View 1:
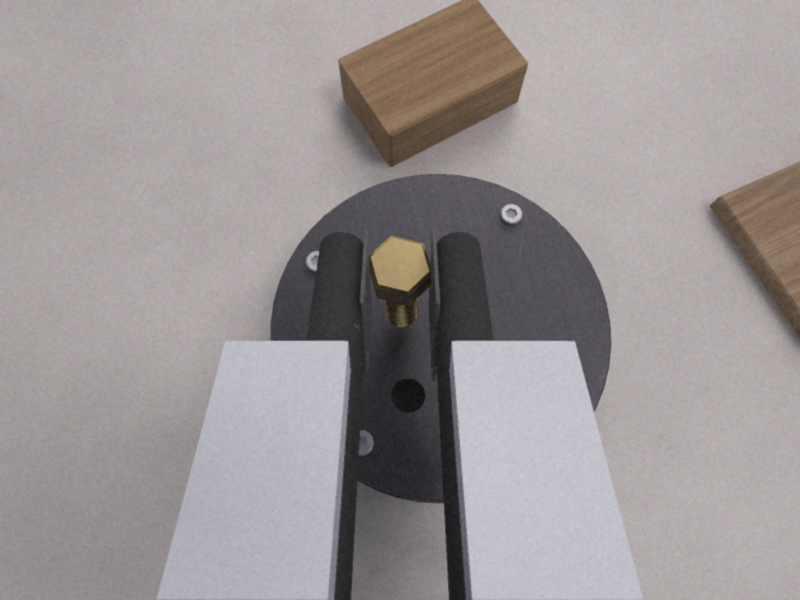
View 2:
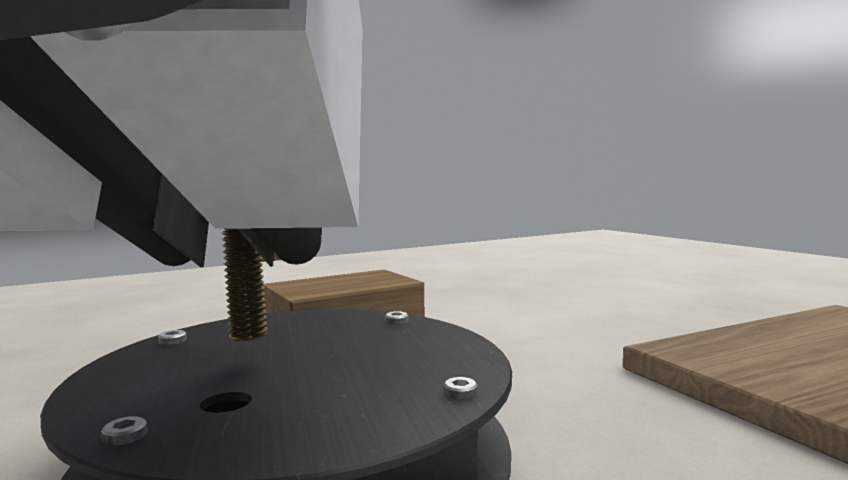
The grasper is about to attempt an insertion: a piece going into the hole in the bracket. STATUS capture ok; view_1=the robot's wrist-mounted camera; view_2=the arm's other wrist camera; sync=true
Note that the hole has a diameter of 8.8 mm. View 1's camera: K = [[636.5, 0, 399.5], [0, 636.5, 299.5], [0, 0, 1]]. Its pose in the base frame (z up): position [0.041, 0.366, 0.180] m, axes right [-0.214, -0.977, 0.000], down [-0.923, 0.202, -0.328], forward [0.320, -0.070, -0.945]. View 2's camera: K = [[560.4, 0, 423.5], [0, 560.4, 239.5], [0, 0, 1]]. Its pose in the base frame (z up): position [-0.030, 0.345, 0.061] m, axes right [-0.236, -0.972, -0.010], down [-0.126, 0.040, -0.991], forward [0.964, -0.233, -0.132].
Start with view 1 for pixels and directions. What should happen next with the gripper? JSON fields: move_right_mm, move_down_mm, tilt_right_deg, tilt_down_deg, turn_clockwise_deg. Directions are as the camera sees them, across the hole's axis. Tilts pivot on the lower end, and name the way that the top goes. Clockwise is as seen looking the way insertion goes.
{"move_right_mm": 1.5, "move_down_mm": 20.2, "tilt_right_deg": 1, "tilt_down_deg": 0, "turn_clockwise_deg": 0}
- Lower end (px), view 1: (402, 313)
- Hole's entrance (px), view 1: (408, 395)
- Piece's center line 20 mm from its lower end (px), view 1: (400, 285)
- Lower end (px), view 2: (248, 335)
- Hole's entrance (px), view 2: (226, 401)
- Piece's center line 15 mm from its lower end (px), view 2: (243, 265)
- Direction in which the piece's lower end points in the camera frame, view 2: [0.03, 0.99, 0.13]
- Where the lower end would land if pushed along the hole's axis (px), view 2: (249, 362)
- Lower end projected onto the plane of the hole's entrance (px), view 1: (402, 319)
